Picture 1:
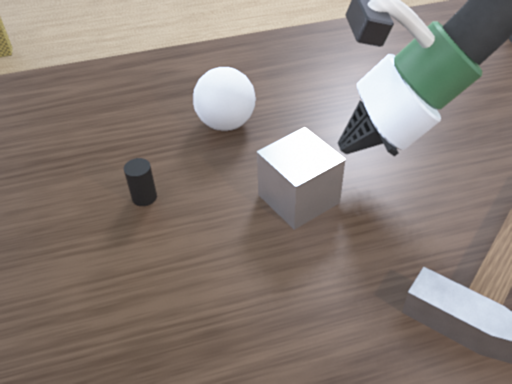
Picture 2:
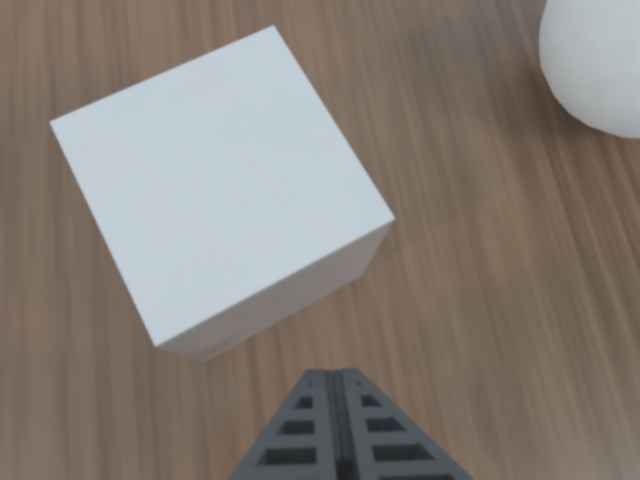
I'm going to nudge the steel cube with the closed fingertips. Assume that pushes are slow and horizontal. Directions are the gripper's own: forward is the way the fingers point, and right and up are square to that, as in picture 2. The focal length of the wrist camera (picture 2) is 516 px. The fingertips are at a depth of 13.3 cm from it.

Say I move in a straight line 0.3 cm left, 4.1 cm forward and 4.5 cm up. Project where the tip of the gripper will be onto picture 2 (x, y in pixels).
(313, 166)

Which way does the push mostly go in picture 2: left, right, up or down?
up

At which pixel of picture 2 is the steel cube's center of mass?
(234, 212)

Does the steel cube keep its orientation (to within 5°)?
No
